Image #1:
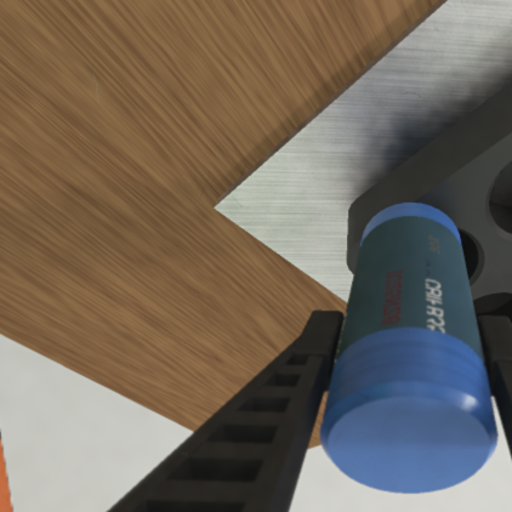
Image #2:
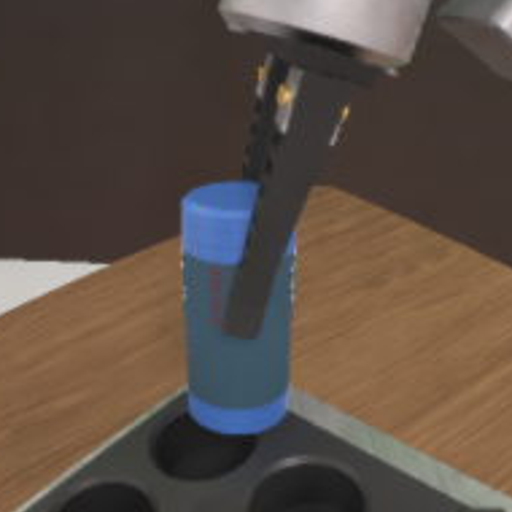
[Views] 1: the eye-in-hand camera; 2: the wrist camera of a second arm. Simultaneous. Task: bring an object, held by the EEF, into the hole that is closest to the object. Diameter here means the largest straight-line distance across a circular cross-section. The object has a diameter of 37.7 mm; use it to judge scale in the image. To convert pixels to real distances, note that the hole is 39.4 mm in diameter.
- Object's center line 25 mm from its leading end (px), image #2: (237, 351)
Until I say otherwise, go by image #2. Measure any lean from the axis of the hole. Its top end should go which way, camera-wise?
Toward the camera.
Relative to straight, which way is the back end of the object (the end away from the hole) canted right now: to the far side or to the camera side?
Far side
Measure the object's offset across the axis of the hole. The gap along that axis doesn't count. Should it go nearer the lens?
Yes
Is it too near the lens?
No
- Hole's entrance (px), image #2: (203, 438)
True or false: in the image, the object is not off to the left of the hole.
True
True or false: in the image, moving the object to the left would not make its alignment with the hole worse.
True
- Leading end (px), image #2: (238, 408)
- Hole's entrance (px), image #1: (432, 266)
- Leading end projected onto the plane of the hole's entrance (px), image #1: (410, 240)
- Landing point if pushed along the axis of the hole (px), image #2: (239, 414)
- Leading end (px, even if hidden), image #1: (411, 245)
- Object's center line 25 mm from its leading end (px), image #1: (410, 284)
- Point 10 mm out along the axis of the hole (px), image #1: (436, 284)
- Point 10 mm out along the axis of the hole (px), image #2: (198, 418)
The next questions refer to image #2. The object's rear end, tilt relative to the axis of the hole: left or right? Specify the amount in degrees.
8.7° right
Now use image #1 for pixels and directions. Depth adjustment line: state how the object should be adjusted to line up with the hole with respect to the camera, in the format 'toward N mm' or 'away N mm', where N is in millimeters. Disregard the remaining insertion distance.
away 16.1 mm
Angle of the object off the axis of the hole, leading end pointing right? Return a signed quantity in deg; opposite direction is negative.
+4.5
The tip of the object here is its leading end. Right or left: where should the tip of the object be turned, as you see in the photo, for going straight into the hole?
left
